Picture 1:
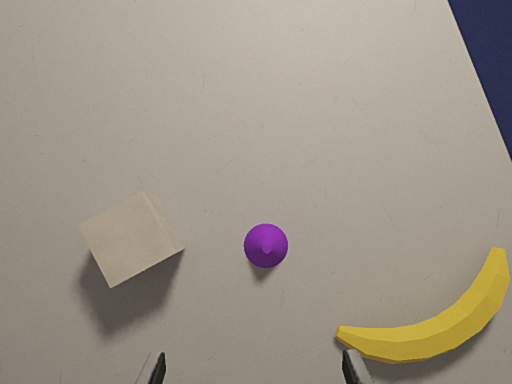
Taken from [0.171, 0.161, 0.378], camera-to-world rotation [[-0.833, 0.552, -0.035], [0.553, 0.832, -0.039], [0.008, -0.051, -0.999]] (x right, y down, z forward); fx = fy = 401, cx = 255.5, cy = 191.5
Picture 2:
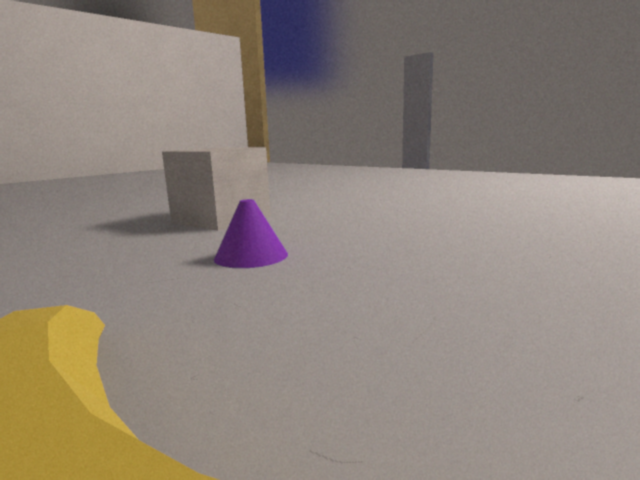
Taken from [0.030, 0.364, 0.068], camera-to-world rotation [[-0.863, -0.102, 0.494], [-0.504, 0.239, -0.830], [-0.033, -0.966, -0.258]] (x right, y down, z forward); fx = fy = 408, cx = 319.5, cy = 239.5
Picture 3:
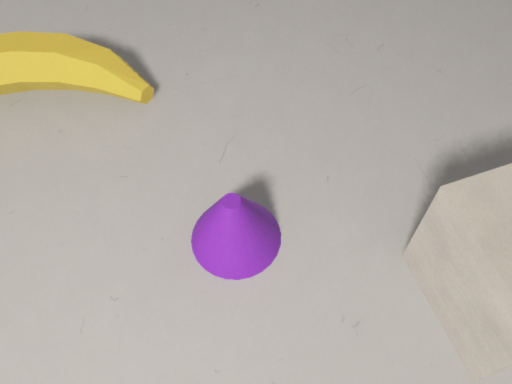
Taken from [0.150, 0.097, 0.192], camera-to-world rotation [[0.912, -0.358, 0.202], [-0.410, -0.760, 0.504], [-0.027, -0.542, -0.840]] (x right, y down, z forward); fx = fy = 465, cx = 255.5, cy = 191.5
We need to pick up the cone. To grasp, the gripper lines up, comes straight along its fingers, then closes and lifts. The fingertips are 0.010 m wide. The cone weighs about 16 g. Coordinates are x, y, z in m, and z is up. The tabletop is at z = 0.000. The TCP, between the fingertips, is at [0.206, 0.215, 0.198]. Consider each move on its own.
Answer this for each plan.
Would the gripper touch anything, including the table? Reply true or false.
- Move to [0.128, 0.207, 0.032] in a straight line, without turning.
false
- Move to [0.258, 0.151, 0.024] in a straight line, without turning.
true
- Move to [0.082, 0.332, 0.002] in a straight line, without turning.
true
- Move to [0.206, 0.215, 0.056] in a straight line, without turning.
false
